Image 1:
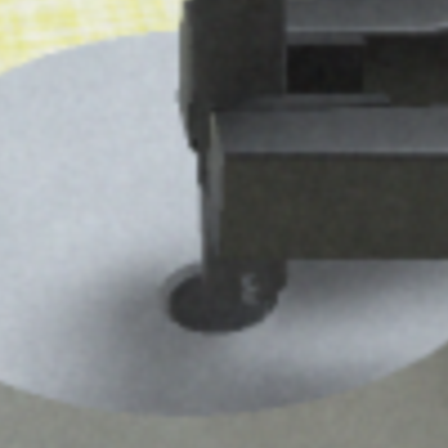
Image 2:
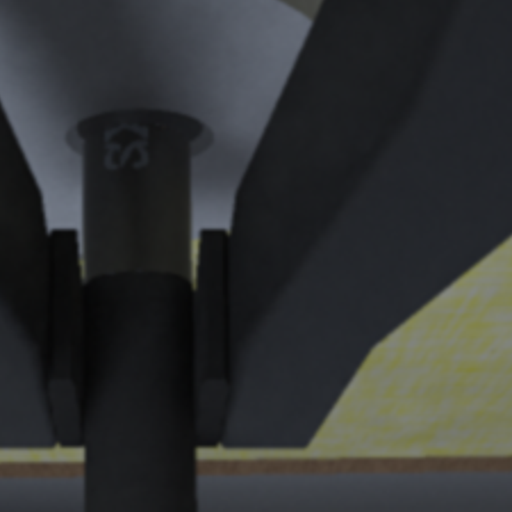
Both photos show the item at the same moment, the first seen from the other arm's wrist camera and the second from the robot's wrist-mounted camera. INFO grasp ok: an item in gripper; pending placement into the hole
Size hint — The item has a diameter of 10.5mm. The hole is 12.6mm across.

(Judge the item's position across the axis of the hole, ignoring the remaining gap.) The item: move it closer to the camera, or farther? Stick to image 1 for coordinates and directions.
Closer

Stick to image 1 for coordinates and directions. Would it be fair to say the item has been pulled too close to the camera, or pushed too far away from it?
pushed

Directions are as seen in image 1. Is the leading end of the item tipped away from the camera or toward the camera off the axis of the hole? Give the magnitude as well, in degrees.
0 degrees

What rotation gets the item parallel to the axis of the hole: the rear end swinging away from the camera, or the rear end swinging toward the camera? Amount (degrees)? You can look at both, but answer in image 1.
0 degrees
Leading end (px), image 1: (245,278)
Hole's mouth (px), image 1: (218,295)
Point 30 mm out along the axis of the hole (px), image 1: (206,79)
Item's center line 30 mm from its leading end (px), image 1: (239,60)
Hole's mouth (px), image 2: (139,138)
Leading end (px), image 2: (136,142)
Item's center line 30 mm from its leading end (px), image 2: (140,449)
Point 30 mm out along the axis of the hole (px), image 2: (142,438)
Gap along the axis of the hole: 1.8 mm
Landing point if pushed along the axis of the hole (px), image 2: (136,125)
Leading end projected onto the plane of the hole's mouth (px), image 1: (246,290)
